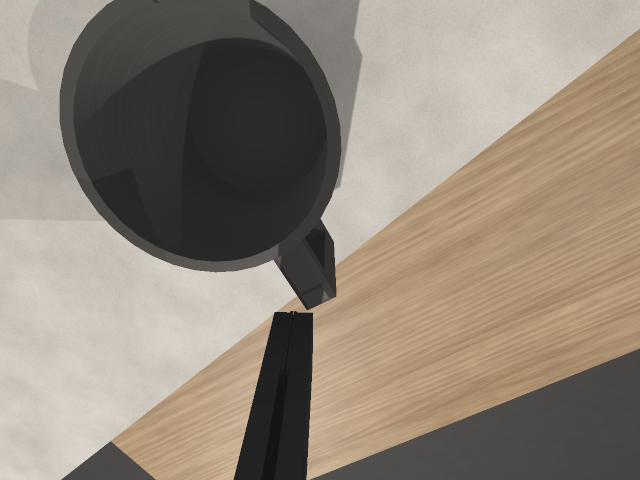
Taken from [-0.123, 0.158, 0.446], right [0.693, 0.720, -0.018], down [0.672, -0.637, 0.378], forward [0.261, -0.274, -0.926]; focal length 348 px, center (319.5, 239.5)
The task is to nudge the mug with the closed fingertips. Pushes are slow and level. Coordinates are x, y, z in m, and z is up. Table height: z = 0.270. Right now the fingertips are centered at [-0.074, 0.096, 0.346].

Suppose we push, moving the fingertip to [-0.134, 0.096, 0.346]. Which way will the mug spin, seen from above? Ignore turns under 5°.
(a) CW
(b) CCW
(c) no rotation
a

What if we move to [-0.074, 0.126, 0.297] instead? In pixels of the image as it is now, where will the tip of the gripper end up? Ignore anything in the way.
[349, 232]

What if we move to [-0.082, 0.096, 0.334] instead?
[281, 304]
